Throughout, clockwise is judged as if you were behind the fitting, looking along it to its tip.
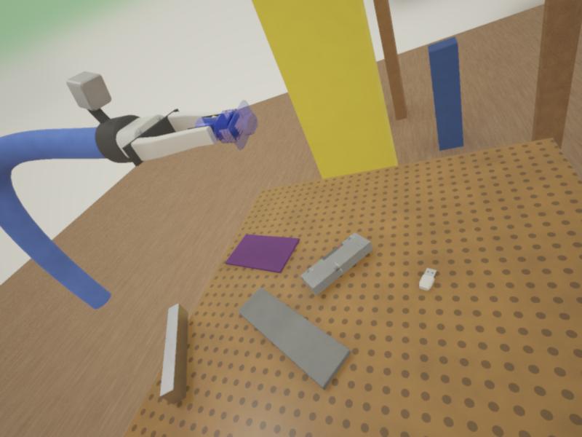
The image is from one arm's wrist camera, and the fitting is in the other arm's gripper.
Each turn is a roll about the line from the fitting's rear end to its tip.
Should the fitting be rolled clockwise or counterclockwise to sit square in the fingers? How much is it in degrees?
Counterclockwise, 15°
